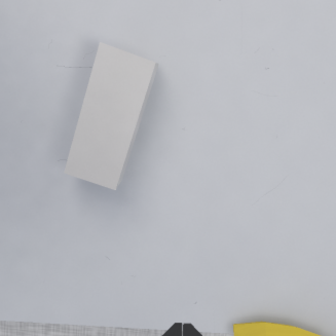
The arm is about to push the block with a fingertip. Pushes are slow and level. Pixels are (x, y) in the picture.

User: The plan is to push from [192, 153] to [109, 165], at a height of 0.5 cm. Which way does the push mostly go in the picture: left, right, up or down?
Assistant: left

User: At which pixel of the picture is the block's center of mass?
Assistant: [111, 117]

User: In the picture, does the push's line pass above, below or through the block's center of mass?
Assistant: Below it

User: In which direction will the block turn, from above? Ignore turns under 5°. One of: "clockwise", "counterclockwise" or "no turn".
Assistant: clockwise
